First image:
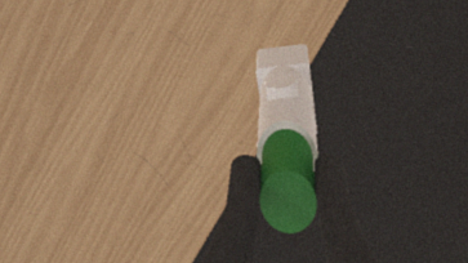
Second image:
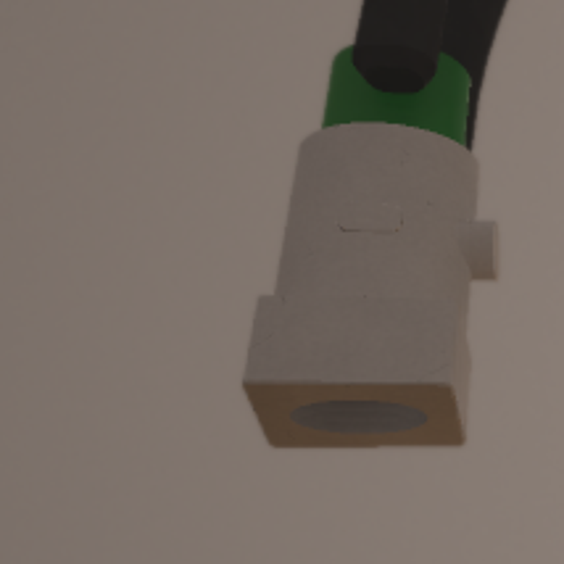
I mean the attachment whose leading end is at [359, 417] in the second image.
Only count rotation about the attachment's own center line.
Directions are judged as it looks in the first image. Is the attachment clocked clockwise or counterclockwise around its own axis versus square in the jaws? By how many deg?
6 deg counterclockwise
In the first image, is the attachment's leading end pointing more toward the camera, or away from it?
Away
